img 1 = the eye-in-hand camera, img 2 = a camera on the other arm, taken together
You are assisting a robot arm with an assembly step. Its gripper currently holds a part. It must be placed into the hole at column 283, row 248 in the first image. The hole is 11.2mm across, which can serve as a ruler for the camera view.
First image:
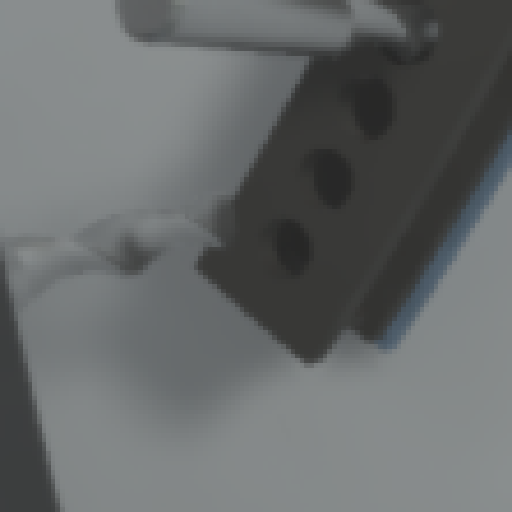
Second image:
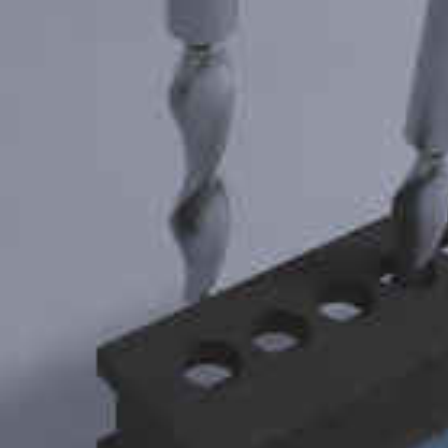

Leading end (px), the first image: (224, 219)
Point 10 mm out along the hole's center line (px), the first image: (254, 254)
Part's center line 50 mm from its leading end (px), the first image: (23, 271)
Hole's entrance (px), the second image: (211, 363)
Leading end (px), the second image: (198, 285)
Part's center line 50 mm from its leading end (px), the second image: (201, 48)
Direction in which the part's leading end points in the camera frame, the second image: [0.07, 0.67, 0.74]
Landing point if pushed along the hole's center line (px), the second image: (195, 332)
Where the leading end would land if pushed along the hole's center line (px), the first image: (259, 214)

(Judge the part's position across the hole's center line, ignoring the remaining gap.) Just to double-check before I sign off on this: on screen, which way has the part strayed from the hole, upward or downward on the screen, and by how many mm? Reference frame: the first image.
Upward, 7 mm

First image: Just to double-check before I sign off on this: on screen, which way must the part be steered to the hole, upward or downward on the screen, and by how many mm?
Downward, 7 mm

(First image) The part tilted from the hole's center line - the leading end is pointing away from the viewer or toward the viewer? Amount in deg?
Toward, 2°

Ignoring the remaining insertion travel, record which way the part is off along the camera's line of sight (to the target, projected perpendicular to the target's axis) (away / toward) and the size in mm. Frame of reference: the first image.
Away, 4 mm

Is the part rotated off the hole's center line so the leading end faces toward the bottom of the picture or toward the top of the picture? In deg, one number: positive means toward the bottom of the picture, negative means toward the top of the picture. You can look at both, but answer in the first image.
-5
